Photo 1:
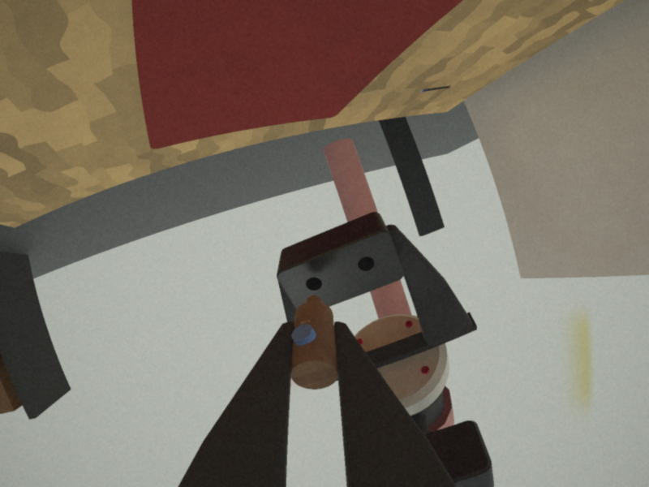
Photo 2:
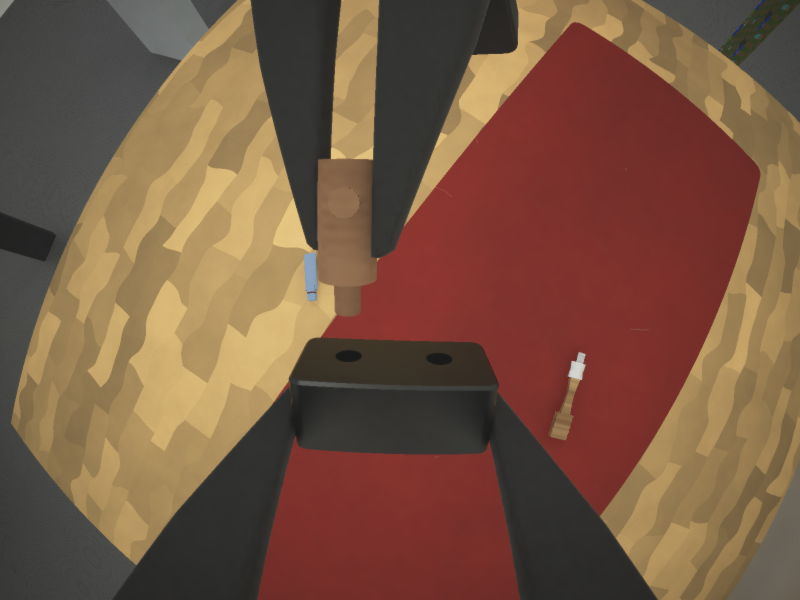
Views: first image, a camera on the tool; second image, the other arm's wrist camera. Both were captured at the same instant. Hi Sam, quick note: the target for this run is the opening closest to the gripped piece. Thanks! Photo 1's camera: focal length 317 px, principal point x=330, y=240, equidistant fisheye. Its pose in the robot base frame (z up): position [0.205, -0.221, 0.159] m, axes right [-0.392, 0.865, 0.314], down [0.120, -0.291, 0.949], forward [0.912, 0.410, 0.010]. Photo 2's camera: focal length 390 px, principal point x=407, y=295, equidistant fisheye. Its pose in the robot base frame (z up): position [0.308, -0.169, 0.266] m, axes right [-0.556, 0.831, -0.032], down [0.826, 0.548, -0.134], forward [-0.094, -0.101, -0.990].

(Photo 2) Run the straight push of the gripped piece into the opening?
Yes. It's lined up and straight, so push it straight in.
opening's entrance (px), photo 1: x=313, y=284
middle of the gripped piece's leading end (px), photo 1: x=313, y=301
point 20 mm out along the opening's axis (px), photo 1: x=314, y=318
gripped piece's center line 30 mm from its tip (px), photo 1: x=314, y=366
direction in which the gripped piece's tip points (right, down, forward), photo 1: [-0.05, -0.45, 0.89]
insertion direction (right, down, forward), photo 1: [-0.05, -0.45, 0.89]
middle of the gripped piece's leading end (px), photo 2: x=347, y=312
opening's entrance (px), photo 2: x=348, y=355
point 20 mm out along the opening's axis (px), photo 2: x=347, y=273
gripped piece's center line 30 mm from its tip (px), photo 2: x=348, y=176
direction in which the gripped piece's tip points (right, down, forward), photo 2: [-0.04, 0.95, 0.31]
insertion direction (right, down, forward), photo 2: [-0.04, 0.95, 0.31]
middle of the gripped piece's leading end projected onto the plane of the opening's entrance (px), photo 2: x=348, y=355
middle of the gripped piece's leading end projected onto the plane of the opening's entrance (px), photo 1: x=313, y=284
